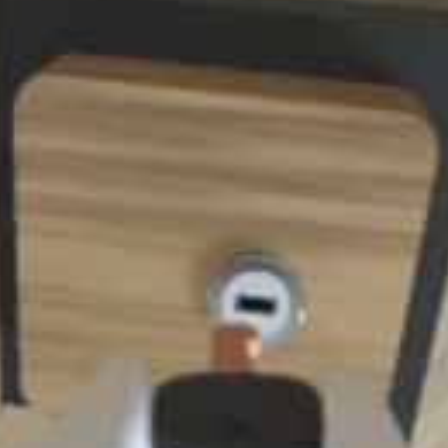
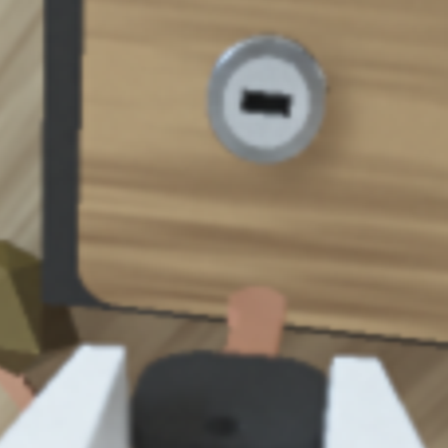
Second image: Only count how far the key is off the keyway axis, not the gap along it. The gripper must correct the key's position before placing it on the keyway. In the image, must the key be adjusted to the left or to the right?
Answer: To the left
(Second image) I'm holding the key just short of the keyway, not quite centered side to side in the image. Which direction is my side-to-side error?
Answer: Rightward.
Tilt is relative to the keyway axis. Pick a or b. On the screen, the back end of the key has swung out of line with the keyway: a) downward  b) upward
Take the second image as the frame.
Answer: a
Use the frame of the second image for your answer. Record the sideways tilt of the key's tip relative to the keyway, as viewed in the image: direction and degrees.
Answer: Right, 4°
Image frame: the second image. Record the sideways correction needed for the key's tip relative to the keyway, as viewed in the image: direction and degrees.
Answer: Left, 4°
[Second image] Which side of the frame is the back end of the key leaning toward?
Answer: Left
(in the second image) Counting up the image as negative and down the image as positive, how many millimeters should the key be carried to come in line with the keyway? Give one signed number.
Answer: -13.4 mm
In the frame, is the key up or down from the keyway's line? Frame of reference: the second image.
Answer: It's down from the line in the frame.
